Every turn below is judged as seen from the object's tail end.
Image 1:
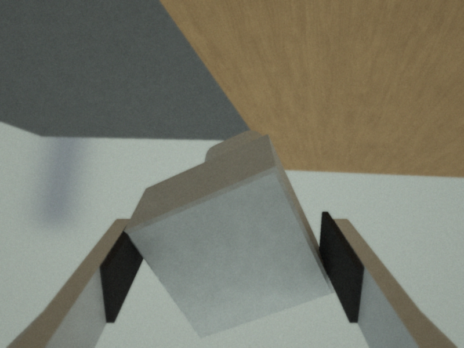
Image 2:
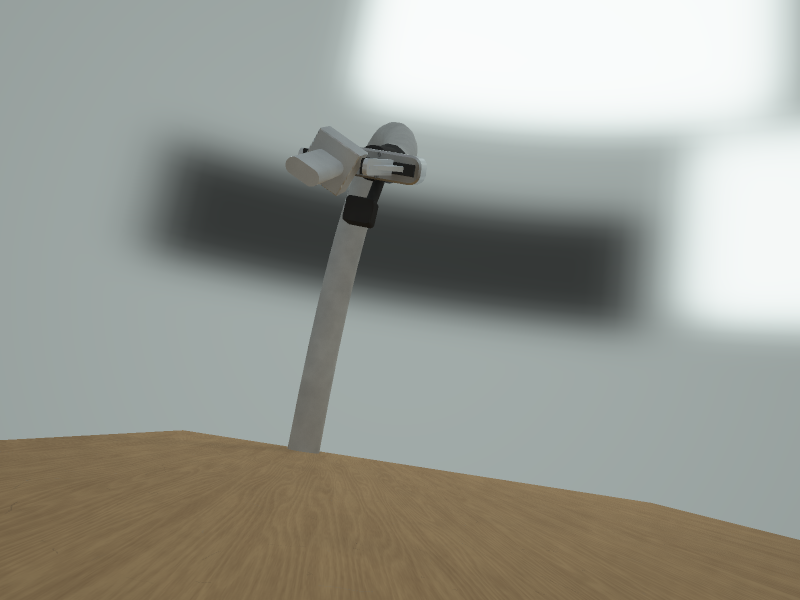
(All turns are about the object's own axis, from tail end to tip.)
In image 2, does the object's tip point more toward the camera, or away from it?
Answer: Toward
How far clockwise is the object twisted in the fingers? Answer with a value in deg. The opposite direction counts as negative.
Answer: -26
